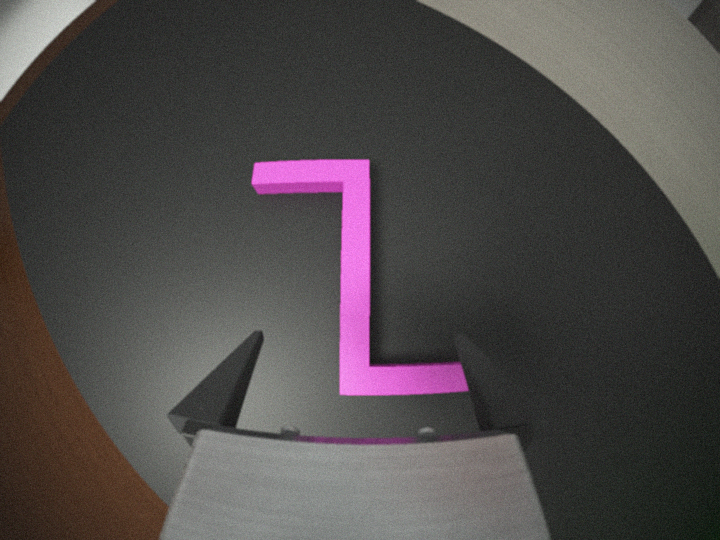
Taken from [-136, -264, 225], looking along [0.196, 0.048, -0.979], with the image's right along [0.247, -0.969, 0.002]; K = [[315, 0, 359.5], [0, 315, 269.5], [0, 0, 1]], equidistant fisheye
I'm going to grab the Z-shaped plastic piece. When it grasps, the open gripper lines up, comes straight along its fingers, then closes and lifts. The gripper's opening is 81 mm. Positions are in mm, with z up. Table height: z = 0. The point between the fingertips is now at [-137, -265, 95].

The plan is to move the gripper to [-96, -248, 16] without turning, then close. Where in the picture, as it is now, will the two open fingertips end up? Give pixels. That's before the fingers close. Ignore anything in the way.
[291, 270] and [410, 272]

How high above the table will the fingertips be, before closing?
16 mm

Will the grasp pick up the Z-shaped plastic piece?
Yes.

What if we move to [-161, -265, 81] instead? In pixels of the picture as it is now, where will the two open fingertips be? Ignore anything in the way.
[260, 382] and [434, 386]

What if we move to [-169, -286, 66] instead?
[305, 406] and [462, 405]
